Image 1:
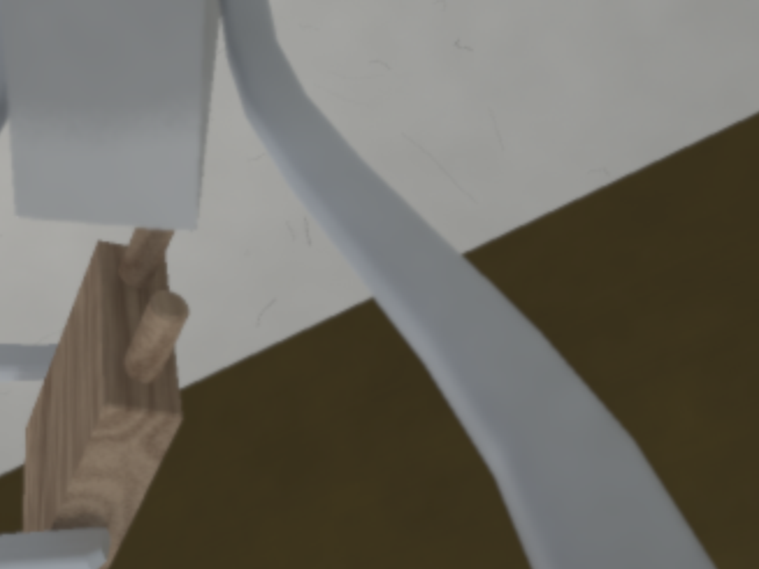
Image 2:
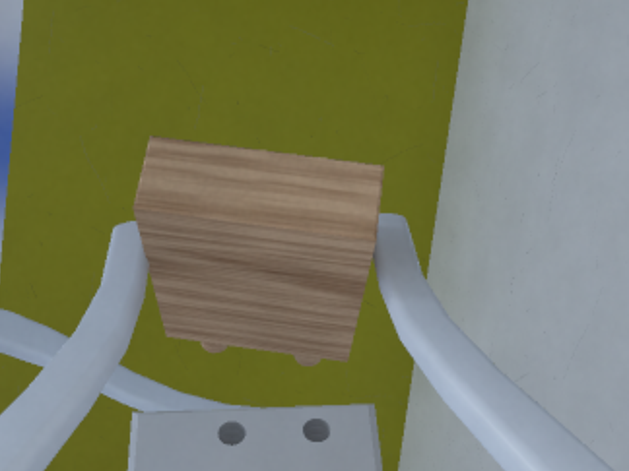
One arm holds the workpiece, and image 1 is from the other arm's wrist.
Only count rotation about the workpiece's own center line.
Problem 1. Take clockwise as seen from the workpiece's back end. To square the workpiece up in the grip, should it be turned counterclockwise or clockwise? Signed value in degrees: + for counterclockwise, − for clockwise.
10
